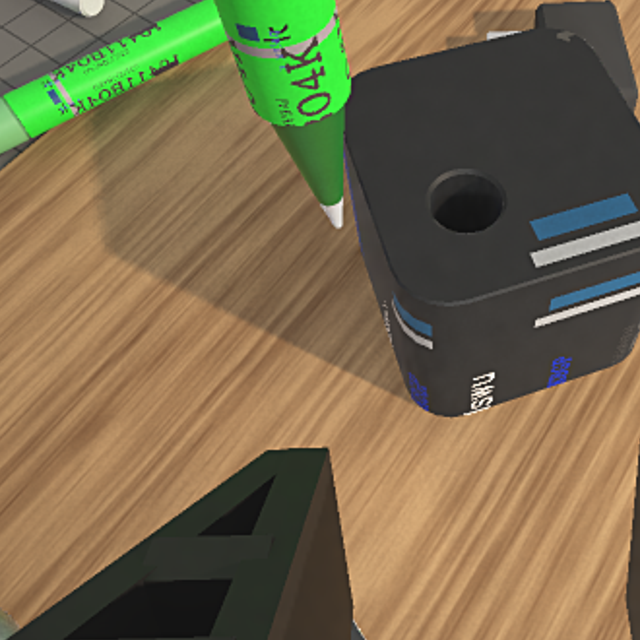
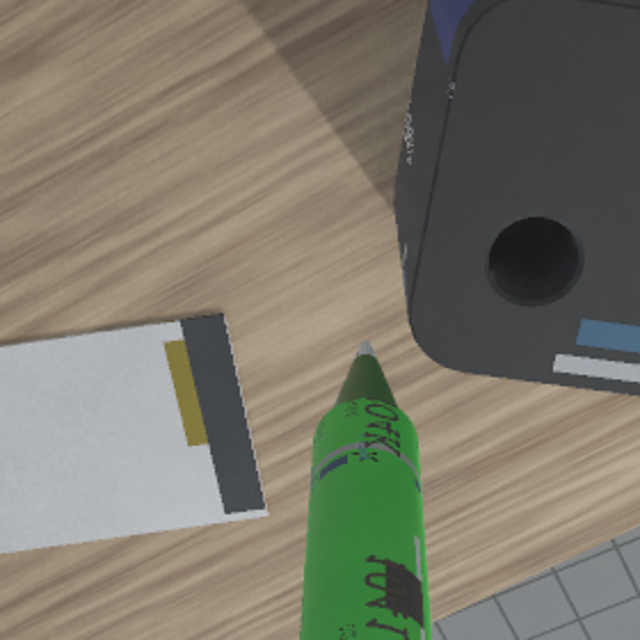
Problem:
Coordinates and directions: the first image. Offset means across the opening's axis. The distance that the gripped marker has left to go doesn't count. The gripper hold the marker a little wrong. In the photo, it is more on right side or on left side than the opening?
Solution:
Left side
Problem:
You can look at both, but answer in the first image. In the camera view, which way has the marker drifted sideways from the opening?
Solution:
To the left
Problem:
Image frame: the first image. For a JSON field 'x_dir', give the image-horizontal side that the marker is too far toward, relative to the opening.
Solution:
left
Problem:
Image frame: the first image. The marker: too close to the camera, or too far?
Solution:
Too close
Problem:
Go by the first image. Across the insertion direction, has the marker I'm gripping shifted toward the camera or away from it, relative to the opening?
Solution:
It has shifted toward the camera.
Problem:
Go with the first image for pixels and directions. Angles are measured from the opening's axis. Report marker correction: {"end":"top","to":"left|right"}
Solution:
{"end":"top","to":"right"}
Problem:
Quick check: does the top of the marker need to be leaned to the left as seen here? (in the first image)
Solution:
No.
